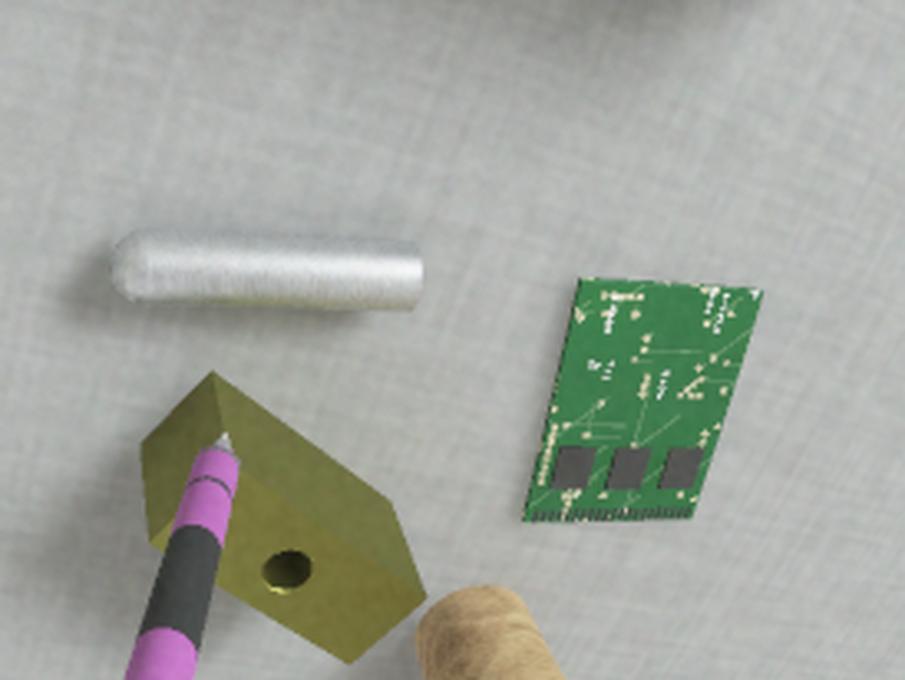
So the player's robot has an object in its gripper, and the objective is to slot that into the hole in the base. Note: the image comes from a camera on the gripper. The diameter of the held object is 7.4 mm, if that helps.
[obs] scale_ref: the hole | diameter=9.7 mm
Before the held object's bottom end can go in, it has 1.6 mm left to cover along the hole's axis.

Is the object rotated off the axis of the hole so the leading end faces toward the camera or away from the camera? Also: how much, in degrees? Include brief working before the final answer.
Leading end at (225, 435)
50 mm back along its center line: (191, 557)
If it were straight, that would be at (265, 629)
The difference has a component of 75.2 px toward the camera
At about 5.6 px/mm, that's 75.2 / 5.6 = 13.4 mm
Its rear end leans asin(13.4 / 50) = 16° that way, so its leading end points away from the camera
Final answer: Away, 16°
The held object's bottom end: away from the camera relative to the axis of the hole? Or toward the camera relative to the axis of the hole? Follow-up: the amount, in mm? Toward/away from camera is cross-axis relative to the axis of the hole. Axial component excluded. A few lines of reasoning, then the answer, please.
Leading end at (225, 435), hole at (287, 571)
Gap along the axis ≈ 1.6 mm
Pushed straight in, it lands at (224, 430)
Its miss has a component of 151.1 px toward the camera
Scale that way ≈ 4.42 px/mm
Offset = 151.1 / 4.42 = 34.2 mm
Final answer: Toward, 34.2 mm
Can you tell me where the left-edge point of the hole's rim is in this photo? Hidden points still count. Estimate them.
(263, 577)
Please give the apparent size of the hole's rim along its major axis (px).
51 px
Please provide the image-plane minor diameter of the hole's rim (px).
39 px
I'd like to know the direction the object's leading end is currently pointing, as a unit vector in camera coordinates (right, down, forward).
[0.00, -0.38, 0.93]
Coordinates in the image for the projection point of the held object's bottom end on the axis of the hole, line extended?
(289, 576)
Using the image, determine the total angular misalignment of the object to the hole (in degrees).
18°
